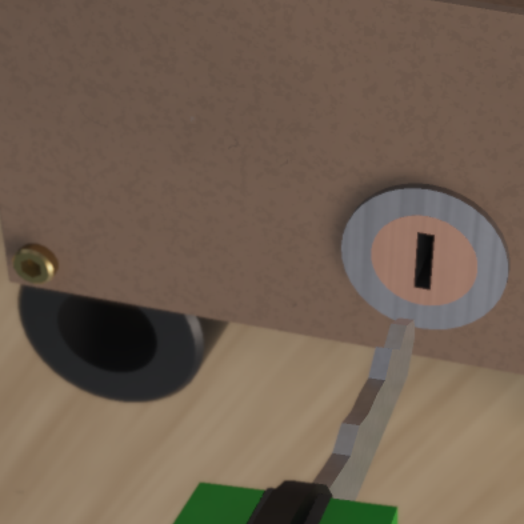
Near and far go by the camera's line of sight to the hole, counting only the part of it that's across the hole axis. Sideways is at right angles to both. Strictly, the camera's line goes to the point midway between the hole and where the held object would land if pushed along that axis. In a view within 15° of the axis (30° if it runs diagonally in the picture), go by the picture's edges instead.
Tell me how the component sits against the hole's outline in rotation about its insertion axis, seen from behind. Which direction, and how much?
Counterclockwise, 4 degrees
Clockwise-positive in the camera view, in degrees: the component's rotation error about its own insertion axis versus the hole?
-4°
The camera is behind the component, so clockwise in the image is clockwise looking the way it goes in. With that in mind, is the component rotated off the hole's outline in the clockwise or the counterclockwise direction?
It's rotated off in the counterclockwise direction.
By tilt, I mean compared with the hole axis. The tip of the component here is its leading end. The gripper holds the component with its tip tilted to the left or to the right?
The tip is tilted to the right.
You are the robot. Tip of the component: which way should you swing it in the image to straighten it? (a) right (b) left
b
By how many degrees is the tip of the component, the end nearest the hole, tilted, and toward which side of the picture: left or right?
2° to the right
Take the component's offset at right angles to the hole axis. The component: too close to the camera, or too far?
Too close
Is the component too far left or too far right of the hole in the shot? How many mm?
Right, 1.1 mm
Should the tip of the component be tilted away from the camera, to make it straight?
No
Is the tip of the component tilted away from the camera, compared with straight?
Yes
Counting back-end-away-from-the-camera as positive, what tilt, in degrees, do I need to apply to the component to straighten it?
2 degrees
